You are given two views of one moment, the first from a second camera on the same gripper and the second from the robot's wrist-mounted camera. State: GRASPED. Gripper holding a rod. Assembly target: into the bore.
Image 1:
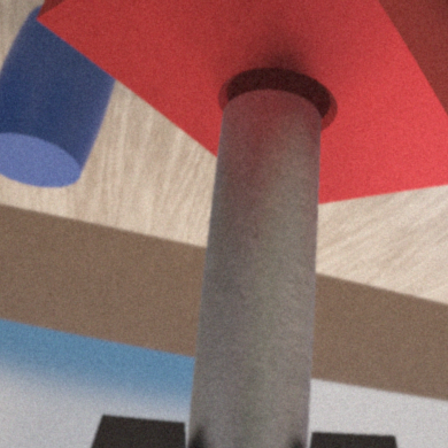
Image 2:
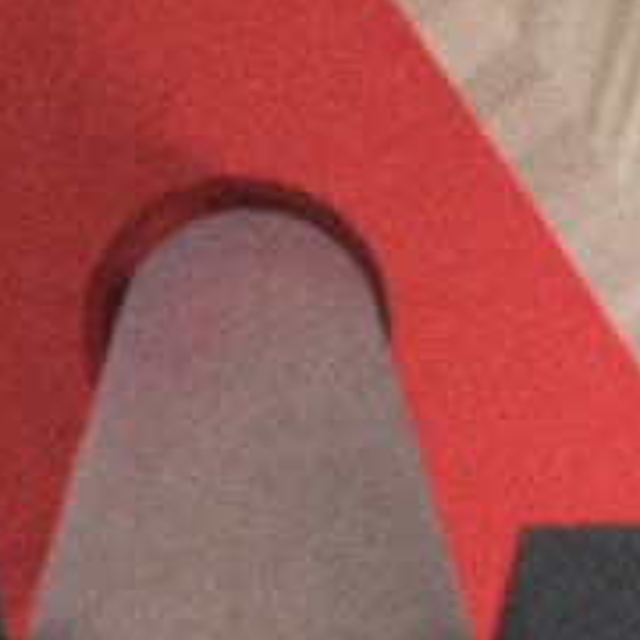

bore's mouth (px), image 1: (277, 105)
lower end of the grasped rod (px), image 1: (271, 120)
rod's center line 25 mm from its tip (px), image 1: (262, 232)
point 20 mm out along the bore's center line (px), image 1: (265, 191)
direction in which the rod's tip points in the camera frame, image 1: [0.06, -0.95, 0.30]
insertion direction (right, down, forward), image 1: [0.12, -0.95, 0.29]
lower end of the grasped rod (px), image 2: (248, 337)
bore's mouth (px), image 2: (237, 330)
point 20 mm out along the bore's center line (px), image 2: (251, 391)
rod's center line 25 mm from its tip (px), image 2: (248, 428)
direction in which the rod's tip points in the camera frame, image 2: [0.00, -0.31, 0.95]
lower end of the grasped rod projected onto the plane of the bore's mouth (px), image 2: (246, 328)
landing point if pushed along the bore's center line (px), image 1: (273, 105)

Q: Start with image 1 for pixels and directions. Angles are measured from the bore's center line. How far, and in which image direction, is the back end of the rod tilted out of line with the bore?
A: 3.2° to the right

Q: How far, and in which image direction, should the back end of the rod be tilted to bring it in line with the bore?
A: 3.2° to the left

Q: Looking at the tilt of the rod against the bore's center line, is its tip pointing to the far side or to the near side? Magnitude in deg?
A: 1.2° to the far side

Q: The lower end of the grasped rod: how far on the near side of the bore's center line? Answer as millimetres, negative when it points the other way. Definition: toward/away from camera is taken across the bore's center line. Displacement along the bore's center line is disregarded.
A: -0.2

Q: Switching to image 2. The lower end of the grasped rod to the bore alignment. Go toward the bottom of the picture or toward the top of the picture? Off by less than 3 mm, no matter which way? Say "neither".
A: neither

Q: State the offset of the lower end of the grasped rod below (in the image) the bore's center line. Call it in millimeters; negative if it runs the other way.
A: -0.2
